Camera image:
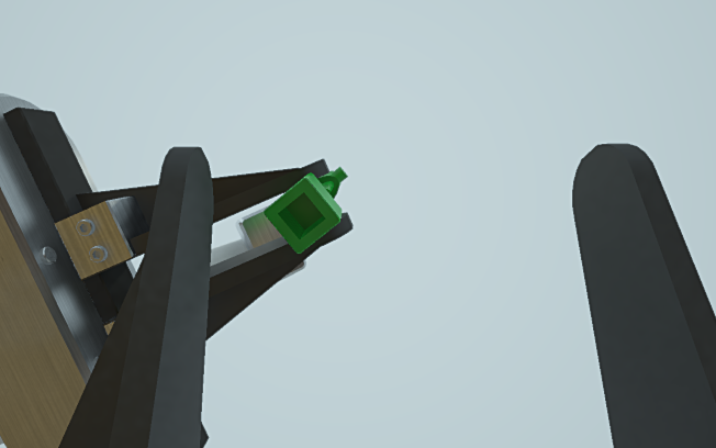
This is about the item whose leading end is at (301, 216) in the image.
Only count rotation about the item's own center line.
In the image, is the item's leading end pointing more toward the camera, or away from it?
toward
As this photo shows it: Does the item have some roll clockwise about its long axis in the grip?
no
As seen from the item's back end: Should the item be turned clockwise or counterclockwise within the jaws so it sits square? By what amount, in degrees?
counterclockwise, 16 degrees
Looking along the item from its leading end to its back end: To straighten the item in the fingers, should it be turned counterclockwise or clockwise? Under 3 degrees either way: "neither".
clockwise
